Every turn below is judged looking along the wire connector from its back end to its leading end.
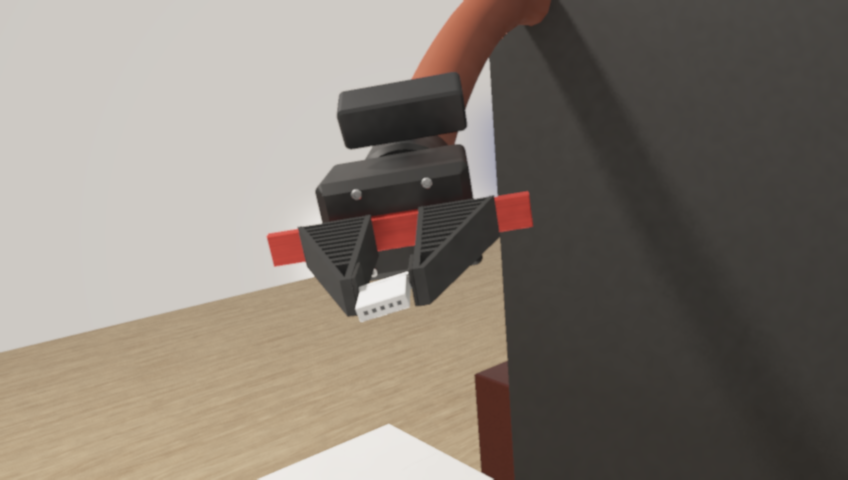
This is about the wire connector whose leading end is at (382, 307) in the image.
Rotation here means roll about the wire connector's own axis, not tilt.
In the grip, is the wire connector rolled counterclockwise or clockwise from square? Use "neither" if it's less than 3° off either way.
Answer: clockwise

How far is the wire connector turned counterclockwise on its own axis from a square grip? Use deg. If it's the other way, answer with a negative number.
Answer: -8.3
